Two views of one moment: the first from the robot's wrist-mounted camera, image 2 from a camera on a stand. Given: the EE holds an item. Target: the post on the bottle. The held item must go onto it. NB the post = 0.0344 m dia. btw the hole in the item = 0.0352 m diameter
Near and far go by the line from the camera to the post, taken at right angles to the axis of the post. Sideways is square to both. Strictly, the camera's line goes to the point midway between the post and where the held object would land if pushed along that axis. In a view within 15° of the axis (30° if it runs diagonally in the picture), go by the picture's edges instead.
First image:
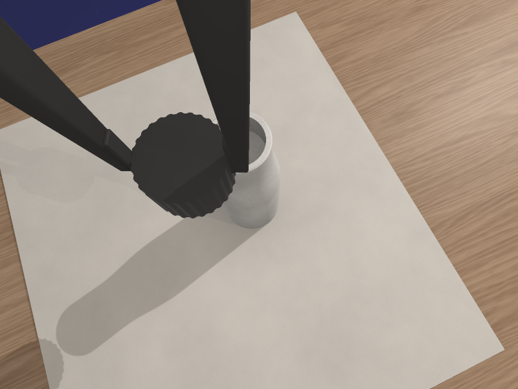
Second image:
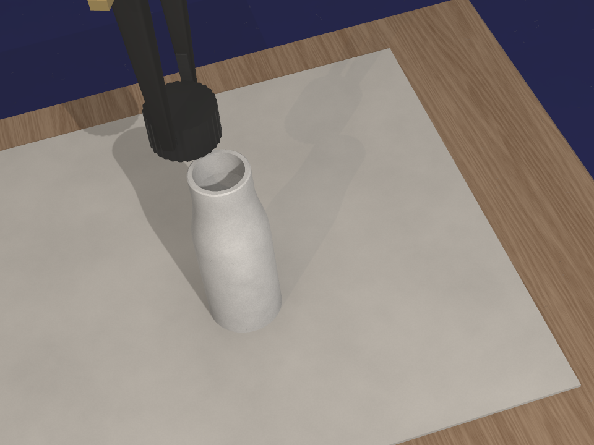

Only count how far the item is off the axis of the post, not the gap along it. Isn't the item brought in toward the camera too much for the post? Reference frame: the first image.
Yes
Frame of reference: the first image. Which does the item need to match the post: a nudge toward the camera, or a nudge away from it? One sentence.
It needs a nudge away from the camera.
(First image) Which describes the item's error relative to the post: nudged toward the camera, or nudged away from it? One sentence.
It's nudged toward the camera.
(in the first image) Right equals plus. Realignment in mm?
25.9 mm
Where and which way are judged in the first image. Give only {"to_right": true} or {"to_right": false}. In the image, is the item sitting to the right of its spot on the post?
{"to_right": false}
